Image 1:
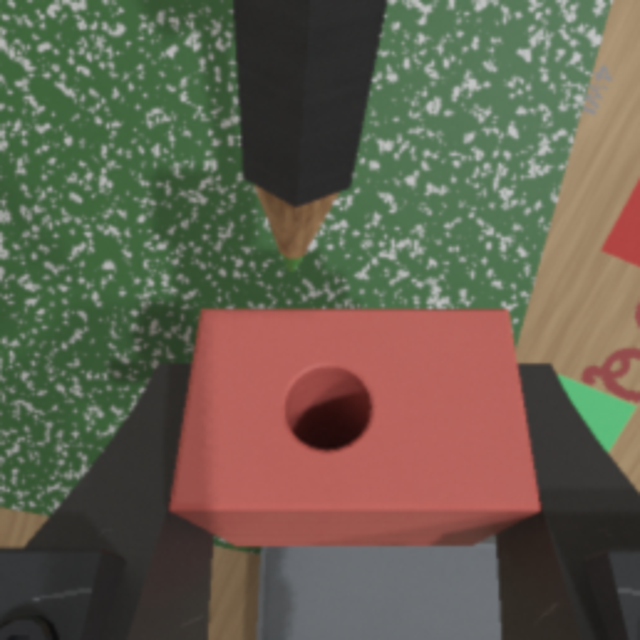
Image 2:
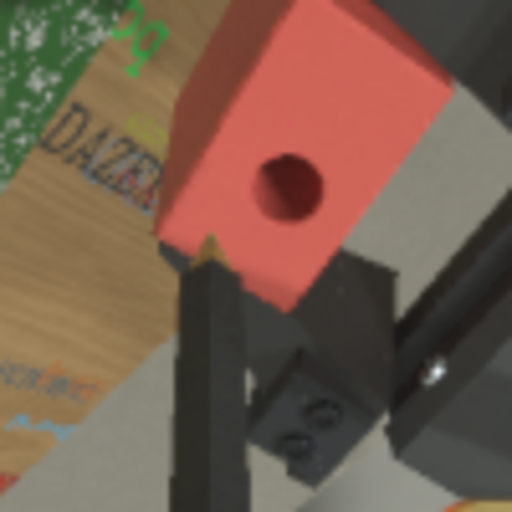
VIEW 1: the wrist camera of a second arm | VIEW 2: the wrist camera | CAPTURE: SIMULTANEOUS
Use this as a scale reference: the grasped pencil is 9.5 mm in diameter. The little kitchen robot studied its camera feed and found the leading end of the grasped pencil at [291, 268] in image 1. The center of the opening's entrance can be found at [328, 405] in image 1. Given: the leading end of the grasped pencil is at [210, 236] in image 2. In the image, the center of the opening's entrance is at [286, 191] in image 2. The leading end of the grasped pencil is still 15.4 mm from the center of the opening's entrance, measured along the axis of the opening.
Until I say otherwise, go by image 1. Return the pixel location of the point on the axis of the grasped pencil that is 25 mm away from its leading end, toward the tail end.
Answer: [305, 64]
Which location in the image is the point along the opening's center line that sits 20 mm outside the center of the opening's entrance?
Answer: [318, 332]
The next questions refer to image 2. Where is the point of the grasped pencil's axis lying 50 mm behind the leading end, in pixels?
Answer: [210, 445]
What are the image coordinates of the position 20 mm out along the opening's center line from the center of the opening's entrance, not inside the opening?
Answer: [281, 271]
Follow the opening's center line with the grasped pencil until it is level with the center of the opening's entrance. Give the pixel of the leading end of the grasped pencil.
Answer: [218, 175]
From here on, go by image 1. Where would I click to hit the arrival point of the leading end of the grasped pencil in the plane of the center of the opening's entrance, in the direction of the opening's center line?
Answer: [303, 332]
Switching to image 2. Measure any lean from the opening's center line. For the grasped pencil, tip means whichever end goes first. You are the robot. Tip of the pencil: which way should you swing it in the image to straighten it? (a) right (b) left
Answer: a
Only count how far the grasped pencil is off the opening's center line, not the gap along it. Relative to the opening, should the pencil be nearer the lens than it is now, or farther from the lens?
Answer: Farther
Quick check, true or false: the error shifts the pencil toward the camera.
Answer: True
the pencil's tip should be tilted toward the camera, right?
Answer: yes
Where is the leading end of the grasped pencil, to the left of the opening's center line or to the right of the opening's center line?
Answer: left
